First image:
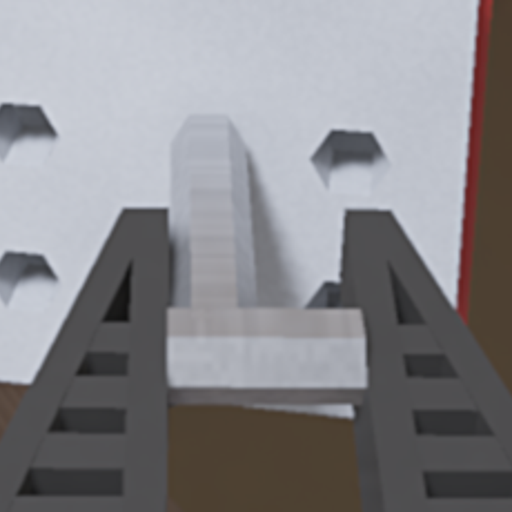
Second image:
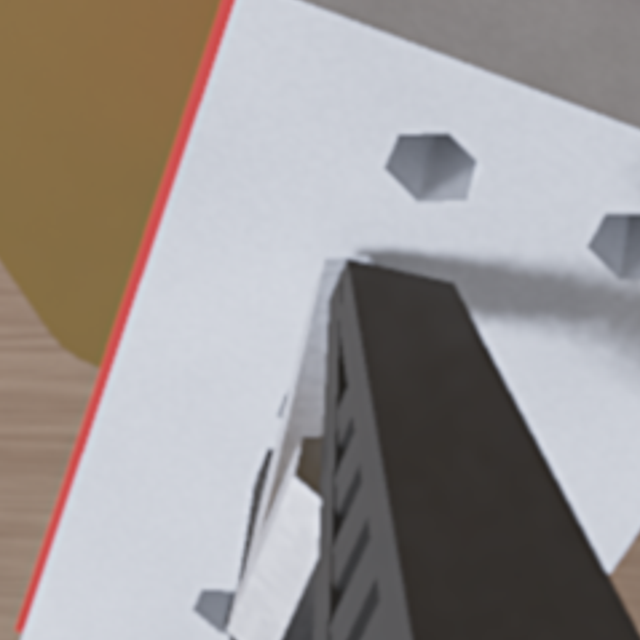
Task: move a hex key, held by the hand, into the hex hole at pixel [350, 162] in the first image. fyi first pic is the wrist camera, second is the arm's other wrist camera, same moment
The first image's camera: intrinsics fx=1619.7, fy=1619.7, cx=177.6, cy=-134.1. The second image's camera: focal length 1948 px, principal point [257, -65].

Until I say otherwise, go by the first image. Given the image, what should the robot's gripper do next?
Swing the hex key's tail end 9° to the left, pivoting on its tip. Move the hex key 13 mm to the right. Then guide it straight in.
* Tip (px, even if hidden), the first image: [207, 140]
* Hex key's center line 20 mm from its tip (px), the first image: [211, 265]
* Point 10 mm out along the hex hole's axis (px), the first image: [344, 216]
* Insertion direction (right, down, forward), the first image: [0.15, -0.31, 0.94]
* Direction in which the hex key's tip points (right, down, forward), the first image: [0.00, -0.36, 0.93]
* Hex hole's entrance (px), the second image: [432, 167]
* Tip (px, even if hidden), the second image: [355, 285]
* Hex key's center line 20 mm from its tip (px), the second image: [318, 463]
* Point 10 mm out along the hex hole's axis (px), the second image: [406, 261]
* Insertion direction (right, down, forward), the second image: [0.26, -0.57, 0.78]
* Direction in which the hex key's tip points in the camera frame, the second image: [0.17, -0.47, 0.87]
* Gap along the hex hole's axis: 1 mm
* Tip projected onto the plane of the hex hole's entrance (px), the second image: [359, 271]
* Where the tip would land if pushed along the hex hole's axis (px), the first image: [210, 133]
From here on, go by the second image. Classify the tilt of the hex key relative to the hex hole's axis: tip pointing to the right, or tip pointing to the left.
Left
